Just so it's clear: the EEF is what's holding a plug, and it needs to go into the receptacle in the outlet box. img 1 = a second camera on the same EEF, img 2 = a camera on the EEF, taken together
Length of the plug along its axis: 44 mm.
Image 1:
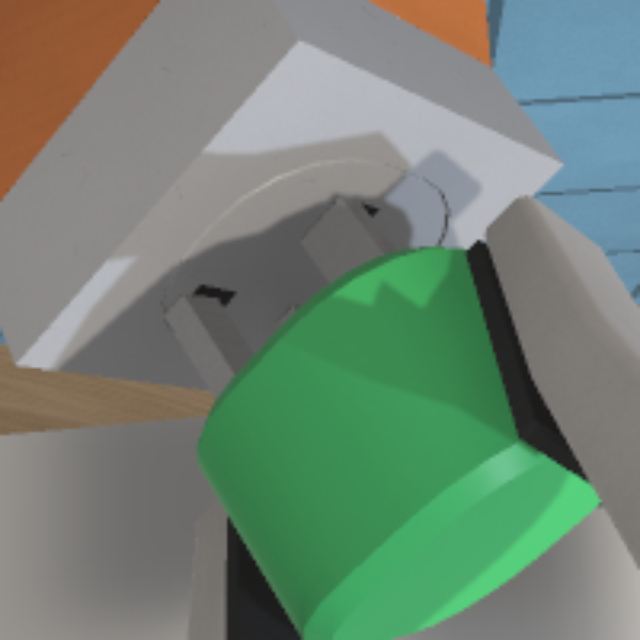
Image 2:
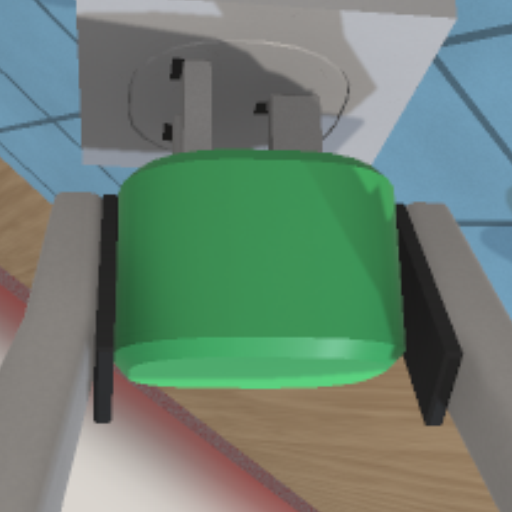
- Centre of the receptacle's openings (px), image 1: (311, 265)
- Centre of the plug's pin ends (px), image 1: (290, 259)
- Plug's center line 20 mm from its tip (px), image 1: (374, 379)
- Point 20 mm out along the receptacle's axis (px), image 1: (380, 384)
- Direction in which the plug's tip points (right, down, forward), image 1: [-0.52, -0.73, 0.44]
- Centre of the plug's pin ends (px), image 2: (248, 96)
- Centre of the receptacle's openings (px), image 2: (235, 106)
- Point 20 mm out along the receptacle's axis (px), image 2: (235, 216)
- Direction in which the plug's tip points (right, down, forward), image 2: [0.00, -0.94, 0.34]
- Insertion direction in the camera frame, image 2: [0.02, -0.90, 0.44]
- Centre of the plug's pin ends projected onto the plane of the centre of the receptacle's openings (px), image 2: (248, 88)
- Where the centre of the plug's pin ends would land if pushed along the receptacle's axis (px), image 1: (285, 251)
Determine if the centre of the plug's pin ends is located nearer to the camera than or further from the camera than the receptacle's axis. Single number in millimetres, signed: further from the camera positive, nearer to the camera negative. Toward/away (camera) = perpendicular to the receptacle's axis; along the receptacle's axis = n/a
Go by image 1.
-6.2
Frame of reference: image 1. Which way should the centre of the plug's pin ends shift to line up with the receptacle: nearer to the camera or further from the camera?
Further
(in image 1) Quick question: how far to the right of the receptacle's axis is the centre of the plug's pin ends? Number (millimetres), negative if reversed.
-2.0
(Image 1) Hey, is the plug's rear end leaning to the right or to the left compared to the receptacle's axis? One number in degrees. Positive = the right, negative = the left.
5
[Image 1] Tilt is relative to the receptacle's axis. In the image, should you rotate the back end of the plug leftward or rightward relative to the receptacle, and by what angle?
Leftward, 5°
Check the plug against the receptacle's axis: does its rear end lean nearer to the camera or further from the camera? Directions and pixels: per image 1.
Further
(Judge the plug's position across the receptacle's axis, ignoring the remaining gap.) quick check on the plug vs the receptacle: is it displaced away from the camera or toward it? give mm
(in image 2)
toward the camera, 6.2 mm
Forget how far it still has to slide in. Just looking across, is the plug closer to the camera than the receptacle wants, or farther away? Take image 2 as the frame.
closer
